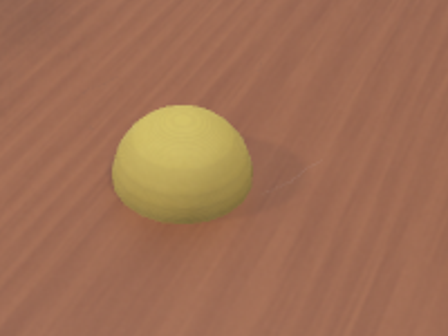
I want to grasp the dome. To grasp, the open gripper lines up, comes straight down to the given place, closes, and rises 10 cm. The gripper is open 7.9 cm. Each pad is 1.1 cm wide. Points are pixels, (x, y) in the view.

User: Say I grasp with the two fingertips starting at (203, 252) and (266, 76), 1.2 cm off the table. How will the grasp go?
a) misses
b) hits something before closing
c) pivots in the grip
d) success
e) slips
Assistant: e
